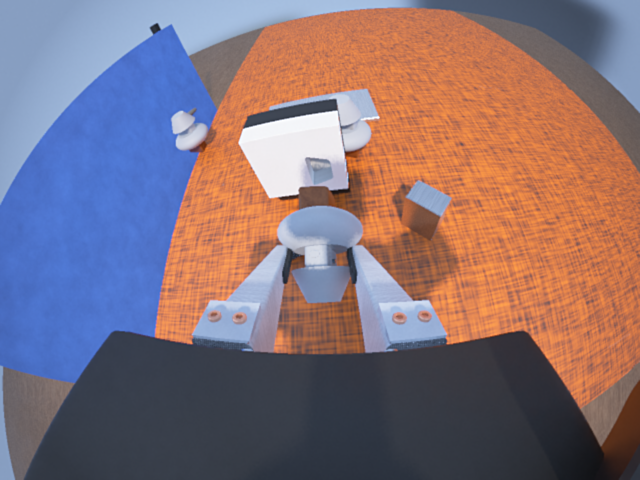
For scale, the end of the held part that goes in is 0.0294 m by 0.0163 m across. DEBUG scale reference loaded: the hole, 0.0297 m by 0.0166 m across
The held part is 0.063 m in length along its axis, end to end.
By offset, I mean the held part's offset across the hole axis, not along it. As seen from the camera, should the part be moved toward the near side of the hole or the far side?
far
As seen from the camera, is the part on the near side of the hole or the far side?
near
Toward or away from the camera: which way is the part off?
Toward the camera
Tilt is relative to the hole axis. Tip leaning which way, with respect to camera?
Toward the camera.
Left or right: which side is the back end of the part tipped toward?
Right
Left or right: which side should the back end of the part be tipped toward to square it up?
Left
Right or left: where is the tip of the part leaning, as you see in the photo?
left
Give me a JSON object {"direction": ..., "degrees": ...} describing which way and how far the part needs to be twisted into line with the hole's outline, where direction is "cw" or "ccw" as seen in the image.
{"direction": "cw", "degrees": 5}
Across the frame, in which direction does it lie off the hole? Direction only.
left
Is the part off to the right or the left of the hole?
It's off to the left.
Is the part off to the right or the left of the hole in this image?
The left
